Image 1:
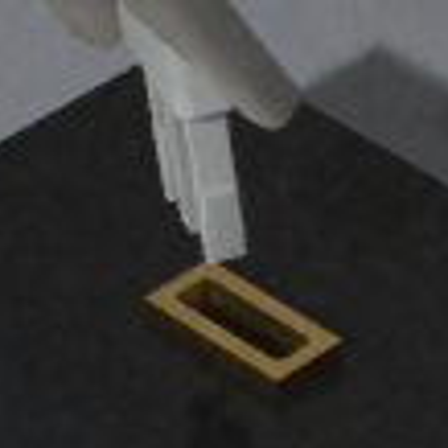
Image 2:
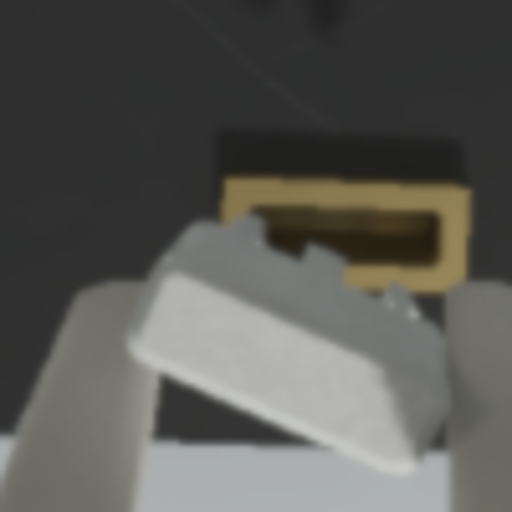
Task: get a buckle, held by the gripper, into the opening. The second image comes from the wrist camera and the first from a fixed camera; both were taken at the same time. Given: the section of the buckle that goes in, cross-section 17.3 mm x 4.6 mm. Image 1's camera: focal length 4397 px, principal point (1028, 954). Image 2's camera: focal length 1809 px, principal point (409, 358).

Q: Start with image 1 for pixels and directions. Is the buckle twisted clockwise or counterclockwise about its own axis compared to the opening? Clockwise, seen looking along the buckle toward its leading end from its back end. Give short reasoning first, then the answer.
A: Across its leading end, its midline runs from (186, 229) to (225, 218)
Matched to the opening, that would run from (190, 232) to (221, 215)
So it's rolled about 22° clockwise
=> Clockwise
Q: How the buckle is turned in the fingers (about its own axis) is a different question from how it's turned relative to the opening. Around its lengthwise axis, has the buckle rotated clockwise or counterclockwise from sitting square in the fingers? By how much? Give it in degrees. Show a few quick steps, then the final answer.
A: Across its leading end, its midline runs from (186, 229) to (225, 218)
Square in the fingers, that would run from (191, 233) to (220, 214)
So it's rolled about 25° clockwise
=> Clockwise, 25°
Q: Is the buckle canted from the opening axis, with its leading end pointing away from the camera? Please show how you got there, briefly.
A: If it were straight, the buckle would be seen about 54° from end-on
It's seen about 57° from end-on
Its back end leans 57 - 54 = 3° away from the camera, so its leading end points toward the camera
=> No
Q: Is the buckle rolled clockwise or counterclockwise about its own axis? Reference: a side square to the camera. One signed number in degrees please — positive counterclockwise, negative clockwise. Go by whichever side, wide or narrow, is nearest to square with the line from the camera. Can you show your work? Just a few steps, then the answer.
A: Across its leading end, its midline runs from (186, 229) to (225, 218)
Square to the camera, that would run from (185, 226) to (226, 221)
So it's rolled about 14° counterclockwise
=> 14
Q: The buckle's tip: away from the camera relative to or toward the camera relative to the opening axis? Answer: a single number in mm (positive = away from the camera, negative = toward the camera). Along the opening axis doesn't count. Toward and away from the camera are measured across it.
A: 1.3
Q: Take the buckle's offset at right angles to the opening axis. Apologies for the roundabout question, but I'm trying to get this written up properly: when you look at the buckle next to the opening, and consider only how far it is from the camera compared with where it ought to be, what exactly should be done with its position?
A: Move it closer to the camera
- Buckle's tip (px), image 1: (205, 223)
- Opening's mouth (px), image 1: (242, 319)
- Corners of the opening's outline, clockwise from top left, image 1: (171, 297), (207, 275), (313, 341), (278, 363)
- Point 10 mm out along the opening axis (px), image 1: (232, 248)
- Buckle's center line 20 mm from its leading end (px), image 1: (181, 70)
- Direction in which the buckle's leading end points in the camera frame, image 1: [0.01, 0.73, 0.69]
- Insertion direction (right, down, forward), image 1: [-0.01, 0.69, 0.72]
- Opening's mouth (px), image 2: (345, 236)
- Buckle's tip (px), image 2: (317, 274)
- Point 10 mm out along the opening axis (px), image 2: (346, 255)
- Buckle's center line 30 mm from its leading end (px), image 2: (295, 344)
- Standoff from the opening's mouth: 12.9 mm
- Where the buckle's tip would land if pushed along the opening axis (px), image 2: (317, 248)
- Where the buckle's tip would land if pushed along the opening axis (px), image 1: (219, 314)
